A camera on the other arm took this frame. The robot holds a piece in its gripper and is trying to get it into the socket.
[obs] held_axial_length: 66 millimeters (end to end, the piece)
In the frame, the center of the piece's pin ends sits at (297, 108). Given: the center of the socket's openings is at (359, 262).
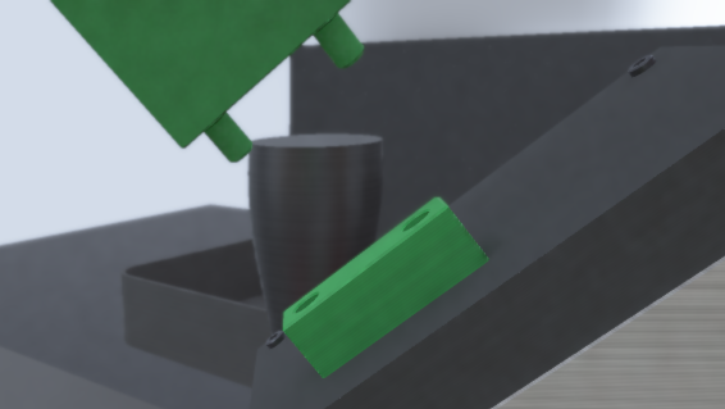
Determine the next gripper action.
Tilt the piece's back end 11 deg away from the camera, pivoting on its tip. Shift the piece 6.9 mm left. Then push it straight in.
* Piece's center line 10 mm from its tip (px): (254, 56)
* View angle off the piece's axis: 76 deg
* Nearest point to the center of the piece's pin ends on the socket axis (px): (260, 140)
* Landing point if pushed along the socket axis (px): (396, 233)
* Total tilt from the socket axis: 11 deg
